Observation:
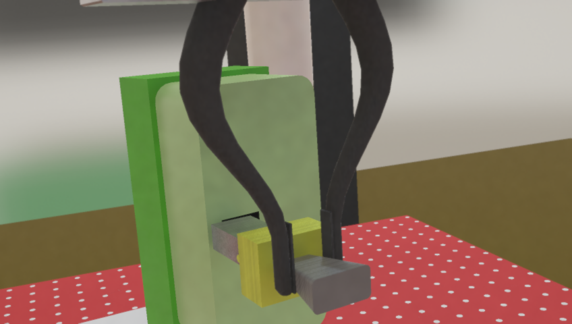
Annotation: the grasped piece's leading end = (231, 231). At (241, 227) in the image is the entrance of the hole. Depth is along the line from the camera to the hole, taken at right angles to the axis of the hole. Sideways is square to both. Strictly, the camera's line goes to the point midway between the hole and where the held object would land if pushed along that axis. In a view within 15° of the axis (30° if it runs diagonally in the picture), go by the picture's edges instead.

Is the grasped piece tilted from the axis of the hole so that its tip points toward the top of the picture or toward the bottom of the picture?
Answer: Up
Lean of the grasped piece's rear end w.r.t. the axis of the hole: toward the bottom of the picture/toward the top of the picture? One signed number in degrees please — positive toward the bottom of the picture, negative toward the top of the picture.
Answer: +2
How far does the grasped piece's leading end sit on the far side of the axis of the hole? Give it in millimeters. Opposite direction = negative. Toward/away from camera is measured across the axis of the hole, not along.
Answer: -5
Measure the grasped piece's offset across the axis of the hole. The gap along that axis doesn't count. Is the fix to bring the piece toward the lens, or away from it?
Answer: Away from the lens, 5 mm.
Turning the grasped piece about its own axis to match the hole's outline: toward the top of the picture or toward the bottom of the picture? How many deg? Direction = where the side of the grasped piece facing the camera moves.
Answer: 0°
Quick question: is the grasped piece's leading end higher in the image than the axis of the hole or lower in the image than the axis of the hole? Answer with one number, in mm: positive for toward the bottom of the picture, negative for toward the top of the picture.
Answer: +3
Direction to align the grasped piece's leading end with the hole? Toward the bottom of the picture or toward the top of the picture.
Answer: Up
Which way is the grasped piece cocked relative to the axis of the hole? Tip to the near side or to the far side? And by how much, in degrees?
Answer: 3° to the far side
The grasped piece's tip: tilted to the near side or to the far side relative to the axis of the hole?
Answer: Far side
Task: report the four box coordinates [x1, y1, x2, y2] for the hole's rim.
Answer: [221, 211, 260, 245]
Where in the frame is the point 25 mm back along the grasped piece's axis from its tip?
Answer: (263, 248)
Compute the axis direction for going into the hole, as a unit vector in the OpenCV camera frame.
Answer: [-0.57, -0.13, 0.81]
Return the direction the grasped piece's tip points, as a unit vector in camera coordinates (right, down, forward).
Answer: [-0.52, -0.14, 0.84]
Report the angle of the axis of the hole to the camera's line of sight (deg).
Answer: 34
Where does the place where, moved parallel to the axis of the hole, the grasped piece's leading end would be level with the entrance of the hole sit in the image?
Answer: (228, 230)
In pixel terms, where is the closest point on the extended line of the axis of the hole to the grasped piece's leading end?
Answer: (244, 229)
